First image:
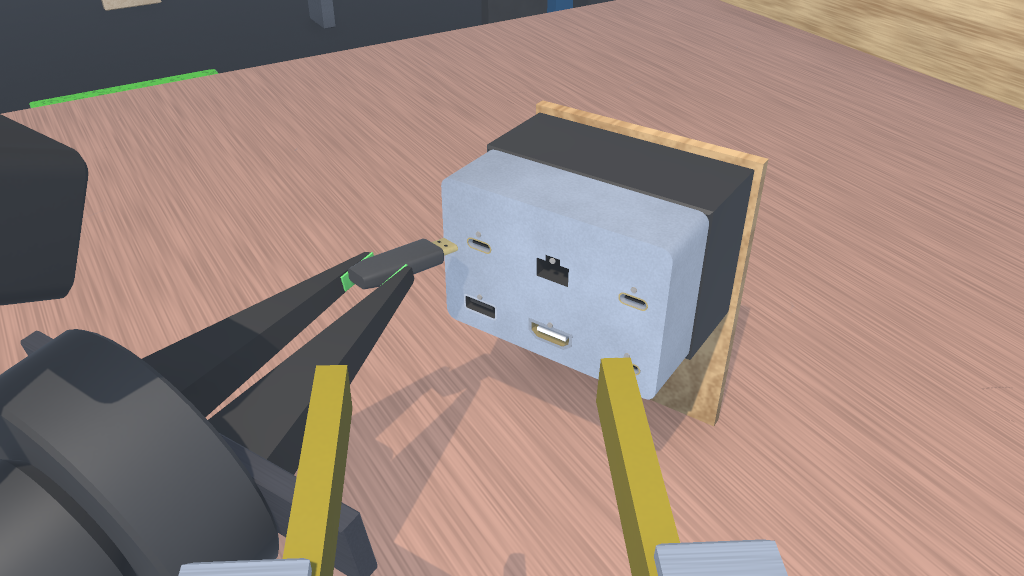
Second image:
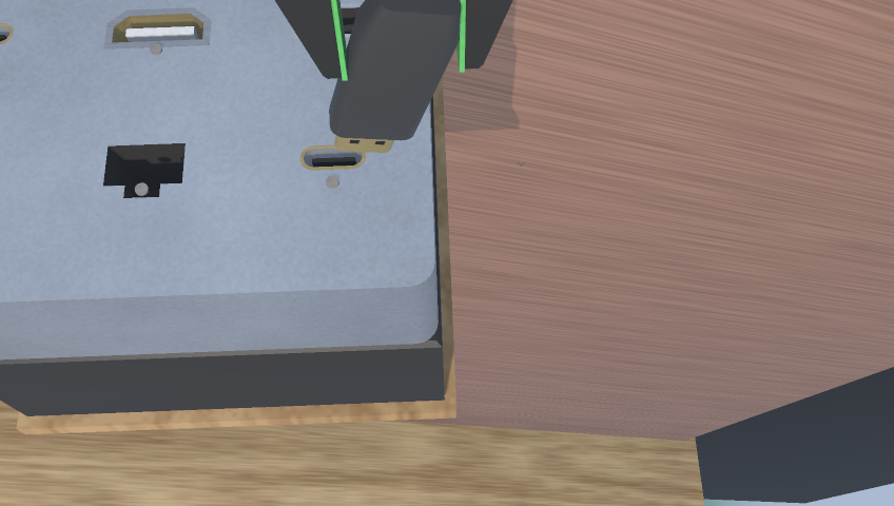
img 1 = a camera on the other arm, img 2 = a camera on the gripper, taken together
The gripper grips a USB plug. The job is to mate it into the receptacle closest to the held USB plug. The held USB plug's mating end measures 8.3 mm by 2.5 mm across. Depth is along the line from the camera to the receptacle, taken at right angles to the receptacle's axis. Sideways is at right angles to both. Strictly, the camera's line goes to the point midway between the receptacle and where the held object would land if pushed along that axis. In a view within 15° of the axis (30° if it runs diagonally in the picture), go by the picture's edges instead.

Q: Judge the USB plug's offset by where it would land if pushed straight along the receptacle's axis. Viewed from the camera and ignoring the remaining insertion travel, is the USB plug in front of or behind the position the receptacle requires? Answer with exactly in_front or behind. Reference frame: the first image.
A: behind
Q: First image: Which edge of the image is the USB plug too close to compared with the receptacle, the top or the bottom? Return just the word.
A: top
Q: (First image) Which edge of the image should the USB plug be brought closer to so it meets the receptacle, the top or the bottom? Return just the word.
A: bottom
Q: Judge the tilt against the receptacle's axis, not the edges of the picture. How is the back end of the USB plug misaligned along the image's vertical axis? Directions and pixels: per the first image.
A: Tilted up
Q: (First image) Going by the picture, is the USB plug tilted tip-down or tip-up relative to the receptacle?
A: tip-down
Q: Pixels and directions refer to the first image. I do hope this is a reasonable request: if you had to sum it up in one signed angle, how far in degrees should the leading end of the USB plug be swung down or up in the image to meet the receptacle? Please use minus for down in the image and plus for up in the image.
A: +13°
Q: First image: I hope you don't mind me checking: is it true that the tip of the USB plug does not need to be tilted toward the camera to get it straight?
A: Yes
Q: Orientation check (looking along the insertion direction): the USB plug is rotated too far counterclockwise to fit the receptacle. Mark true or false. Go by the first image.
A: True
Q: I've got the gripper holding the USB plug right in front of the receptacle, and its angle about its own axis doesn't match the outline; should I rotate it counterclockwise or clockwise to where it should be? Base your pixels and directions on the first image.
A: Rotate it 3° clockwise.
